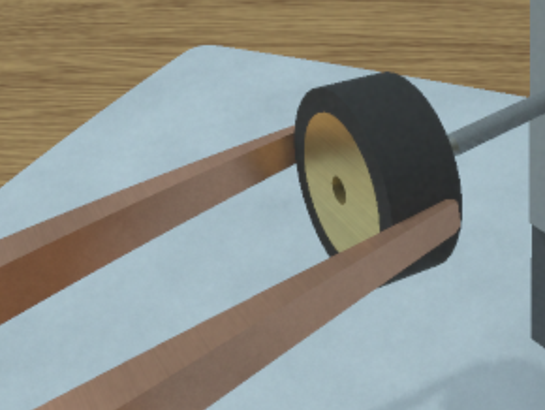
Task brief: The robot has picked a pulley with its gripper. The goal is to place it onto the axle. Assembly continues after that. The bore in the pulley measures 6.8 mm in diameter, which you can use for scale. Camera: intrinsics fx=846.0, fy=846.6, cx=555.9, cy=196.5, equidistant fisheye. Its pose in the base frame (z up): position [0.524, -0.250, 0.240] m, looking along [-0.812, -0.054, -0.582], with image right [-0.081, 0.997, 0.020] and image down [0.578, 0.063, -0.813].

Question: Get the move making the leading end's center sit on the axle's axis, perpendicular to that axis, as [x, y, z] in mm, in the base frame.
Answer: [-0.9, -1.1, -0.4]
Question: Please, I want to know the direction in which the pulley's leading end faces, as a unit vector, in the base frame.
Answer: [-0.70, 0.70, -0.11]
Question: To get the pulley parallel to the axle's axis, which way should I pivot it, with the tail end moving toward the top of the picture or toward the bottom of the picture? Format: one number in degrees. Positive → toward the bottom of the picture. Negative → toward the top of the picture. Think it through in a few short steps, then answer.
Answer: Leading end at (406, 169)
10 mm back along its center line: (370, 180)
If it were straight, that would be at (372, 186)
The difference has a component of 5.9 px toward the top of the picture
At about 4.32 px/mm, that's 5.9 / 4.32 = 1.4 mm
Its tail end leans asin(1.4 / 10) = 8° that way, so its leading end points toward the bottom of the picture
Final answer: 8
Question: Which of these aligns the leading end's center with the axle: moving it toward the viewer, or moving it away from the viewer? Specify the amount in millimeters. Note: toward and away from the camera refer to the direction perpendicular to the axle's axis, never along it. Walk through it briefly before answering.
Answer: Leading end at (406, 169), axle at (447, 147)
Gap along the axis ≈ 13.8 mm
Pushed straight on, it lands at (451, 148)
Its miss has a component of 2.8 px toward the viewer
Scale that way ≈ 2.08 px/mm
Offset = 2.8 / 2.08 = 1.3 mm
Final answer: 1.3 mm away
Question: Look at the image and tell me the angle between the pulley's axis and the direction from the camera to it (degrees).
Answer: 62
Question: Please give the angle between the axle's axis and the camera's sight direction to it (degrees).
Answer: 59
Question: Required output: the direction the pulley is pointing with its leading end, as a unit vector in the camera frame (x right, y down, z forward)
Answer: [0.75, -0.27, 0.60]
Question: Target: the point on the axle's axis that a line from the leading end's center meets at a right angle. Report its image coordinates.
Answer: (403, 168)
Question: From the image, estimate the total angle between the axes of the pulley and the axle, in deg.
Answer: 8
